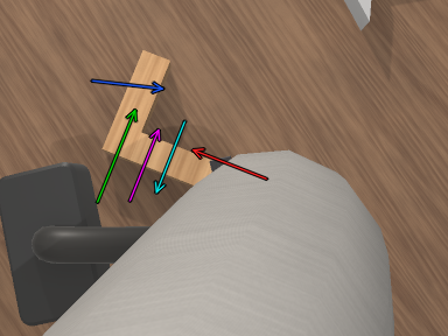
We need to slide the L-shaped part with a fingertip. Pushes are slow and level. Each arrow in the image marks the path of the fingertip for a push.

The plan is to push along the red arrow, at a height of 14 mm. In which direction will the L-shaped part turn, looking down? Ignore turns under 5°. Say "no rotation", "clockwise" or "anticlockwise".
no rotation
